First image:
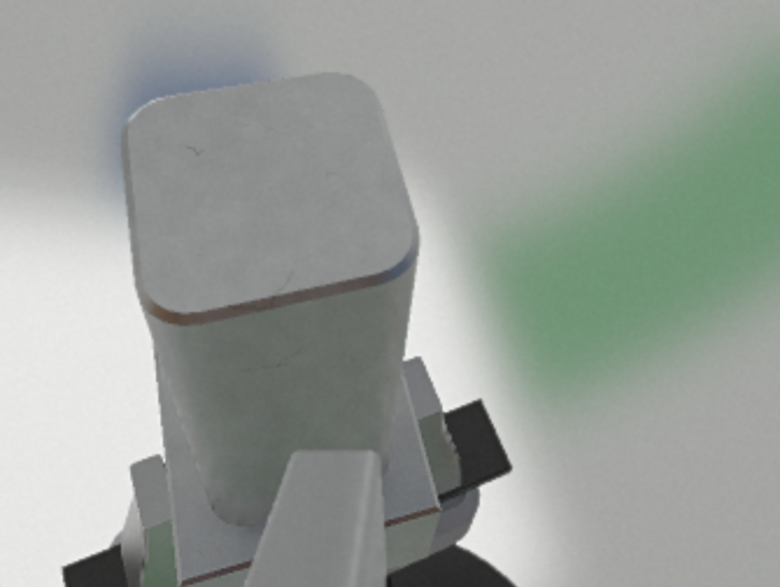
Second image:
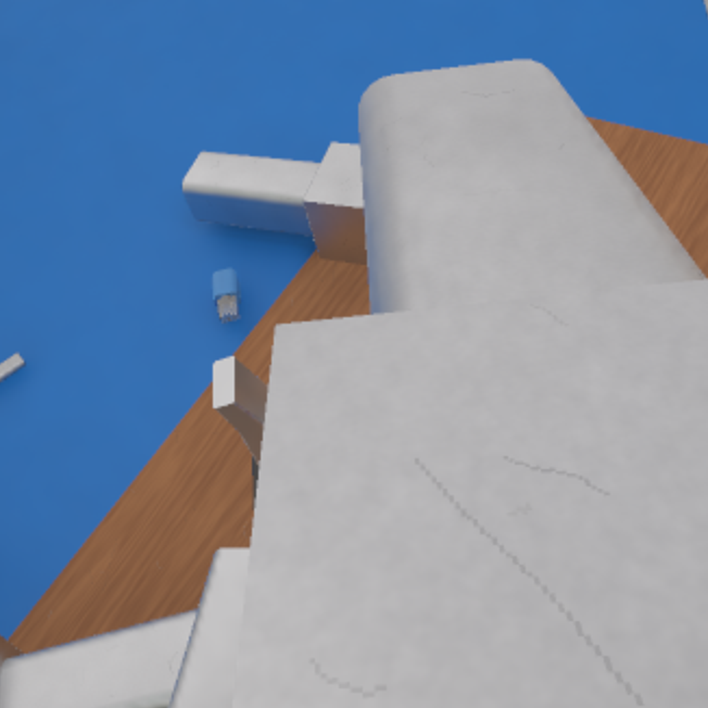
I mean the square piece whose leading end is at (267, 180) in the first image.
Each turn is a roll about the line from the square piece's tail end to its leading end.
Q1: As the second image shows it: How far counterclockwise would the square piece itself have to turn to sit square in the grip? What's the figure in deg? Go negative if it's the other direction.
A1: -7

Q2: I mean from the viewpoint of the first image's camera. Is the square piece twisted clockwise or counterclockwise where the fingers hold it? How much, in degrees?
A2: clockwise, 7 degrees

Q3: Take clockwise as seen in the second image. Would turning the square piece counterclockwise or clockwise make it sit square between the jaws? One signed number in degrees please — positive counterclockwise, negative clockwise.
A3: -7
